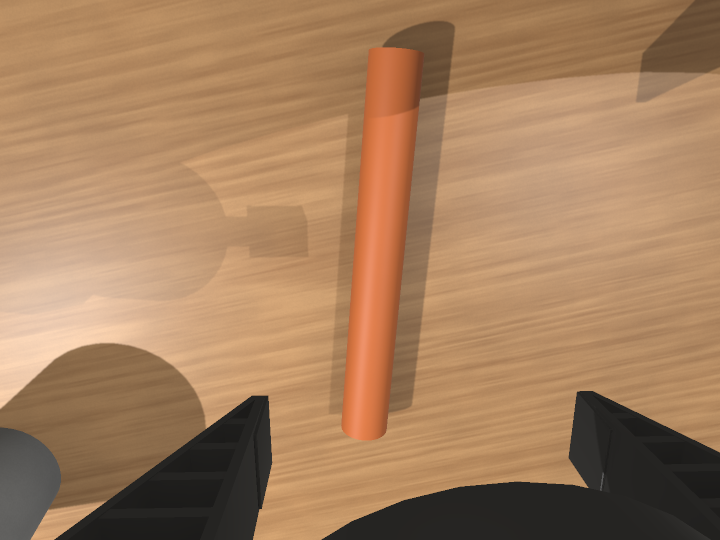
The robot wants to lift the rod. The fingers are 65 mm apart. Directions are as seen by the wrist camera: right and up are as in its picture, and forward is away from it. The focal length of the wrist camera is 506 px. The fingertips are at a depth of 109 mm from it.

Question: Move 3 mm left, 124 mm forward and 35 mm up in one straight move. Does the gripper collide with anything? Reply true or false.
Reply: false

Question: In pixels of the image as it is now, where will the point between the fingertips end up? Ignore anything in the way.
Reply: (383, 267)

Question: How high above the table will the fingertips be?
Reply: 18 mm
